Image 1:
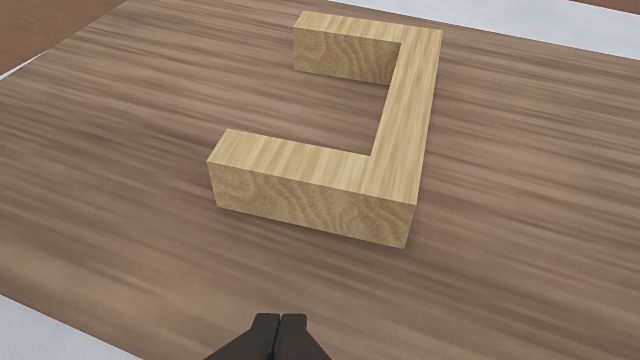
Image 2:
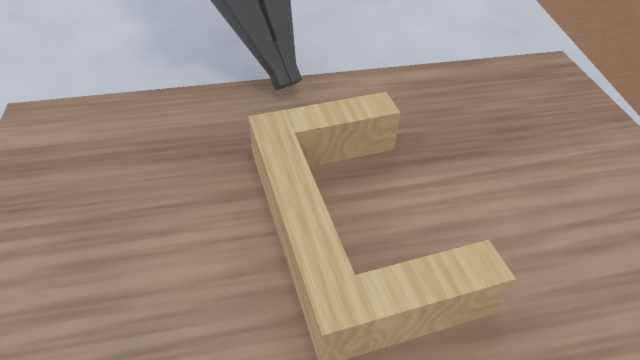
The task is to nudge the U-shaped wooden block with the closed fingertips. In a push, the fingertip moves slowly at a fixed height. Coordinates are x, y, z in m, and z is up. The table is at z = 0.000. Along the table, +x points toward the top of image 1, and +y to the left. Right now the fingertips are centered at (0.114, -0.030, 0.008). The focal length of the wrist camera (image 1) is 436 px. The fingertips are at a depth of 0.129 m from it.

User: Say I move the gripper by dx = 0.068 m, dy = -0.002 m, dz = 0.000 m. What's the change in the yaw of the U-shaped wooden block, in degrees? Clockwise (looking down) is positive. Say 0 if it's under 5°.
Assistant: 7
